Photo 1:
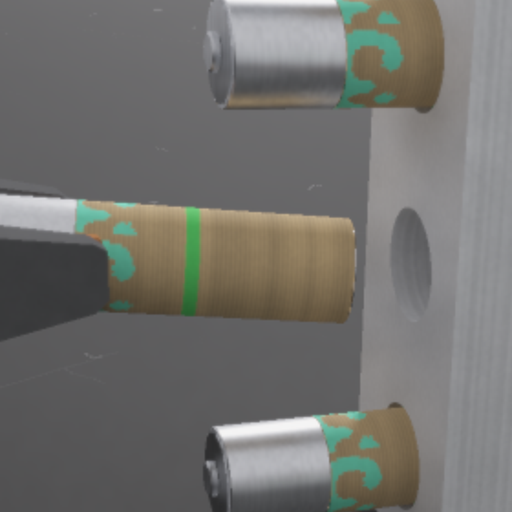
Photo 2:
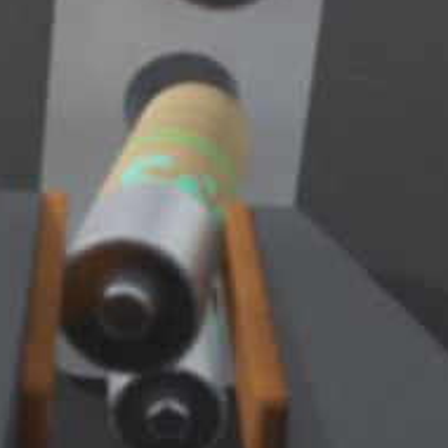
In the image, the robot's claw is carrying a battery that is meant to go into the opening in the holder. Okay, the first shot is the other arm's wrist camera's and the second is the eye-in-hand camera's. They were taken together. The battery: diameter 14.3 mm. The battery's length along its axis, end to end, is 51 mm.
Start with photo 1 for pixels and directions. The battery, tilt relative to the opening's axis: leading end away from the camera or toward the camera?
Toward
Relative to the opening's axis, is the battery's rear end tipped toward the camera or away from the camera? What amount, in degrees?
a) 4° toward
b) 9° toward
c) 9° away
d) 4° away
c
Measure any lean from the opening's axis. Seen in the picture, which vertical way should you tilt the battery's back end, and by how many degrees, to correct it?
Down, 7°
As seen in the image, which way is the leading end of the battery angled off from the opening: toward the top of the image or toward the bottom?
bottom
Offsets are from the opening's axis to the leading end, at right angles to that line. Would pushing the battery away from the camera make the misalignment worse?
No
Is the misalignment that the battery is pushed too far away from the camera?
No
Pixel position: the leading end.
[348, 271]
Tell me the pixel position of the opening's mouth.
[410, 264]
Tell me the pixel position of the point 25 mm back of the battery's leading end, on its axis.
[159, 260]
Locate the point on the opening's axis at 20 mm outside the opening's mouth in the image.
[270, 273]
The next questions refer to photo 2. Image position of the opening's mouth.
[182, 108]
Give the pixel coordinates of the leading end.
[195, 136]
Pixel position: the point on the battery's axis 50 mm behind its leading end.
[126, 307]
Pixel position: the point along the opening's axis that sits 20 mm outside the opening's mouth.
[190, 170]
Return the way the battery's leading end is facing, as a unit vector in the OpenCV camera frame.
[0.23, -0.21, 0.95]
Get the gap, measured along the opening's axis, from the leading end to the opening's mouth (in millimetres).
9 mm
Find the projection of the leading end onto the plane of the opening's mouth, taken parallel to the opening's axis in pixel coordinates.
[191, 108]
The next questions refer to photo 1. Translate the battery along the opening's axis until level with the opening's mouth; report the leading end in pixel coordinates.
[413, 267]
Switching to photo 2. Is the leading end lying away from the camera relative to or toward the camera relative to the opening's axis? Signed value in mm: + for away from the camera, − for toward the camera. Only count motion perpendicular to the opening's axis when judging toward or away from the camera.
0
